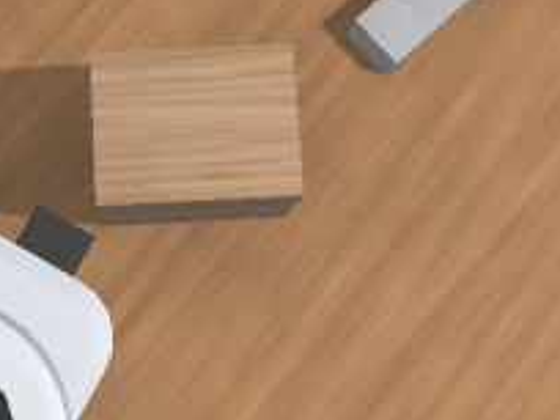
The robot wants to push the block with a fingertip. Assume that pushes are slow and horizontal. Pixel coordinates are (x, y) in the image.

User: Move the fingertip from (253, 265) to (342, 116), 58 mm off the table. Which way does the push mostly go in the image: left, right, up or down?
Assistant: up

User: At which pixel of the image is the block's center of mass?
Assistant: (193, 140)

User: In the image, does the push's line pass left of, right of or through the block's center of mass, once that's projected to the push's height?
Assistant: Right of it

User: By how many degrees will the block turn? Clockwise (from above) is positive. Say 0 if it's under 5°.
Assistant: -34
